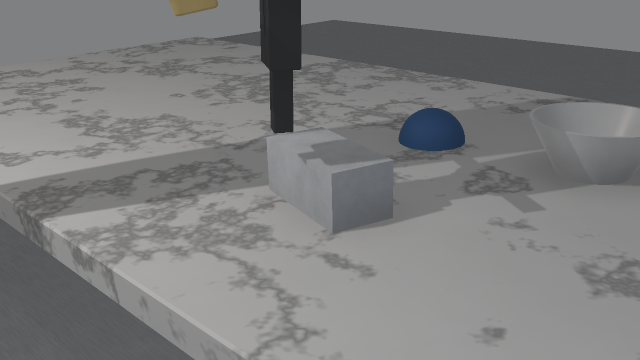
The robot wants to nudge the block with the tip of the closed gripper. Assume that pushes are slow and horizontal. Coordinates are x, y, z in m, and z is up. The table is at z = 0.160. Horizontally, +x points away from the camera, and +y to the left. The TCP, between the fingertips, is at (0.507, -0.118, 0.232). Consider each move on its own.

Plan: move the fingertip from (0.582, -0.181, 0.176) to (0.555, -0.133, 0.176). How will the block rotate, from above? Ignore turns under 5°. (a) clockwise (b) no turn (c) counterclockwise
c

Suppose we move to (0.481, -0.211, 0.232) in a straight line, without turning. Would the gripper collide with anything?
No

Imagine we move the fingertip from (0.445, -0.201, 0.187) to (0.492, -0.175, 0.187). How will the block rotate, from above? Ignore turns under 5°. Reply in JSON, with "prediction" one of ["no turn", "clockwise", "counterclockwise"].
{"prediction": "no turn"}

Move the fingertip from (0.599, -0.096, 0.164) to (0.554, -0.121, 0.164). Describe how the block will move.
It slides, and turns counterclockwise by about 5° (seen from above).

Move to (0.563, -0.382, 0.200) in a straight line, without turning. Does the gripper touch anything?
Yes

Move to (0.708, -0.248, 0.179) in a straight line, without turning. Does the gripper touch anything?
Yes
